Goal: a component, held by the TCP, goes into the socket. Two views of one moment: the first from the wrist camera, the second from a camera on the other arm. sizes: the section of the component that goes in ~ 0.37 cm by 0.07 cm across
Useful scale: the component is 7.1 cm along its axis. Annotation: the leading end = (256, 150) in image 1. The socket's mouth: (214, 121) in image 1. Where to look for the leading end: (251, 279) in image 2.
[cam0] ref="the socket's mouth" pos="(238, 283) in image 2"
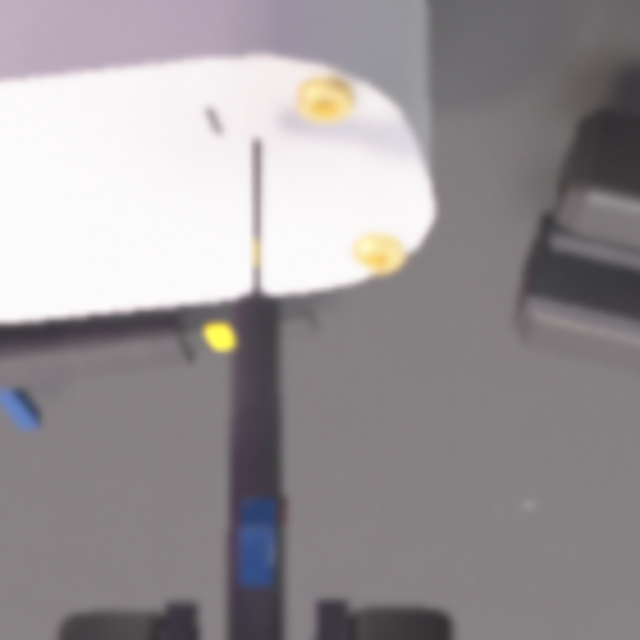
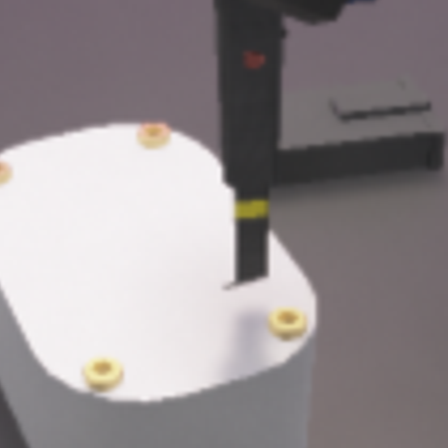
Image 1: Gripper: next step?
Twist the component 14° counterclockwise, as seen from its rear end. Shift the component 3.2 mm left and 0.8 mm to the far side. Then guide it straight in.
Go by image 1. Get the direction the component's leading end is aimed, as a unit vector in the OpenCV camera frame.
[-0.04, -0.87, 0.48]
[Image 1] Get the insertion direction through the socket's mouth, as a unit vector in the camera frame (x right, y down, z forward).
[-0.03, -0.86, 0.51]
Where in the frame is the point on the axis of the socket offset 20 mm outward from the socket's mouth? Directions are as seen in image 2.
(242, 133)
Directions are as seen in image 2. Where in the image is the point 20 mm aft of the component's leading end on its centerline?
(250, 127)
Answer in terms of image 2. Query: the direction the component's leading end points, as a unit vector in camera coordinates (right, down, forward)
[0.05, 0.73, 0.68]
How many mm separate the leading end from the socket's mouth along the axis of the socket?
3.1 mm
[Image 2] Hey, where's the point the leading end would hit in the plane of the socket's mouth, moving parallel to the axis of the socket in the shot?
(250, 301)
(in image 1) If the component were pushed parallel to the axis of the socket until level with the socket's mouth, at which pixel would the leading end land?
(257, 116)
